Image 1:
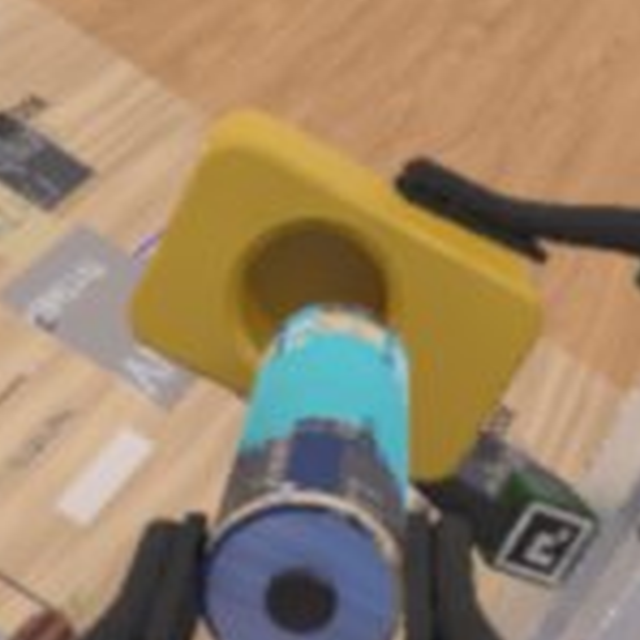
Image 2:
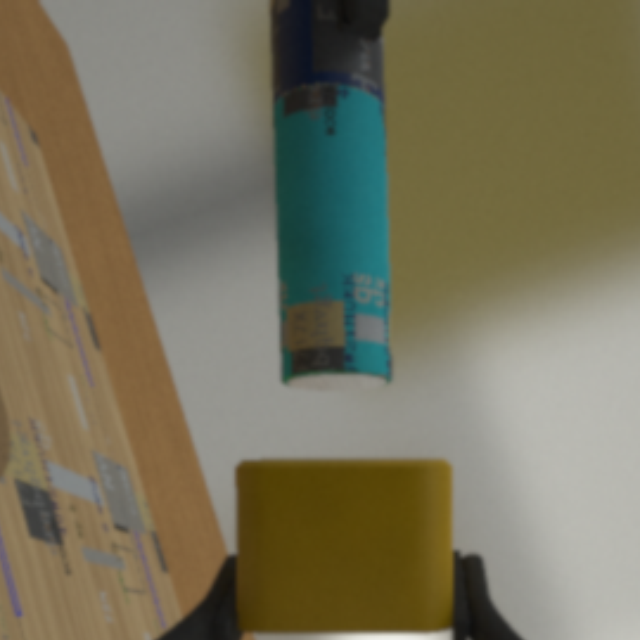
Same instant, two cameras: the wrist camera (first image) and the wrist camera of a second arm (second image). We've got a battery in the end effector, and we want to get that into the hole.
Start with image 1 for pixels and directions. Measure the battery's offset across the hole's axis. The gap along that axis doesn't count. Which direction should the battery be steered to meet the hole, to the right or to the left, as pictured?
It should be steered to the left.

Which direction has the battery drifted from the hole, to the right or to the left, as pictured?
It has drifted to the right.

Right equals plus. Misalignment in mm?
4 mm

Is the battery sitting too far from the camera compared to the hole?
Yes

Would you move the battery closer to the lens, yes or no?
Yes

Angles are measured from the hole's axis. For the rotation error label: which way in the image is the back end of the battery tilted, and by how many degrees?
Left, 2°

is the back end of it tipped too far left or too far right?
left

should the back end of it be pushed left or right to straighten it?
right
